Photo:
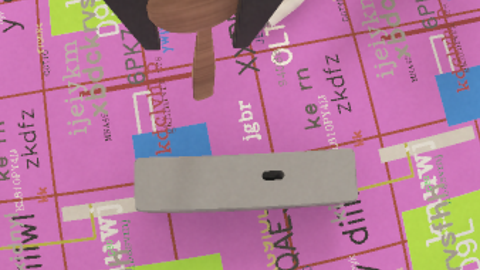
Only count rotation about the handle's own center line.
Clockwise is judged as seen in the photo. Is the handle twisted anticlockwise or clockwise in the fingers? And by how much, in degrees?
17 degrees anticlockwise

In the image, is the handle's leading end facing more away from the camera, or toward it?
Away

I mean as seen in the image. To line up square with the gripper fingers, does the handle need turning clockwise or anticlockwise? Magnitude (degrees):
17 degrees clockwise

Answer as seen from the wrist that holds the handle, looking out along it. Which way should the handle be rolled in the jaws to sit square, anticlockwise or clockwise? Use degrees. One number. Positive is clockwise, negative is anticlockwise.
17
